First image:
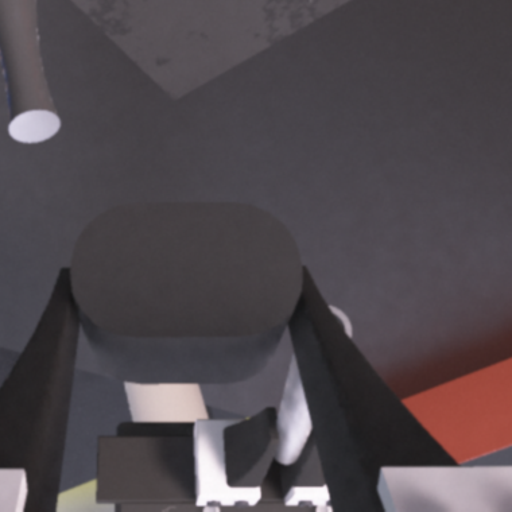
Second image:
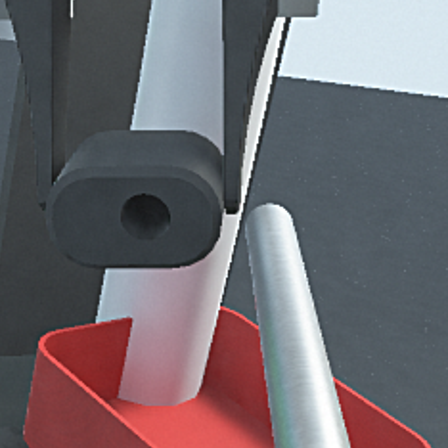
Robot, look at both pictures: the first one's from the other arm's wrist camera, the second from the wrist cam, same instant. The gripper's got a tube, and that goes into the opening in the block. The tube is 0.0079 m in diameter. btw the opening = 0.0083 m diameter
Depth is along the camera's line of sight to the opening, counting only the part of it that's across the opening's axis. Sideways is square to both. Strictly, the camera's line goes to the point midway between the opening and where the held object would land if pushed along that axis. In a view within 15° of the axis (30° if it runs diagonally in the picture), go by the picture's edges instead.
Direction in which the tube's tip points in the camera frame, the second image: [-0.10, -0.38, 0.92]
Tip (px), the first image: (326, 328)
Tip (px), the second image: (269, 226)

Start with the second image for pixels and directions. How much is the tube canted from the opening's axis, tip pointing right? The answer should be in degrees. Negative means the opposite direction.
-5
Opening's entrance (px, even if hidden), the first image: (195, 330)
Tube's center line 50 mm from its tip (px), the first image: (299, 405)
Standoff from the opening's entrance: 2.5 mm
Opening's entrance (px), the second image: (145, 217)
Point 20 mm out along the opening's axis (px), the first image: (191, 367)
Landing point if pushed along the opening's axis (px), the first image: (329, 323)
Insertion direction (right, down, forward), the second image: [-0.01, -0.38, 0.92]
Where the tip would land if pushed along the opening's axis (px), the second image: (269, 221)
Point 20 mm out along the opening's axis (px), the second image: (128, 265)

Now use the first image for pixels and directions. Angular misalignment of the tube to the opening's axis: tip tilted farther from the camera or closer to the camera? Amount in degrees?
Closer, 2 degrees

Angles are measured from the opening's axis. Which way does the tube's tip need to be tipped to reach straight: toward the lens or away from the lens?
Away from the lens, by 2°.
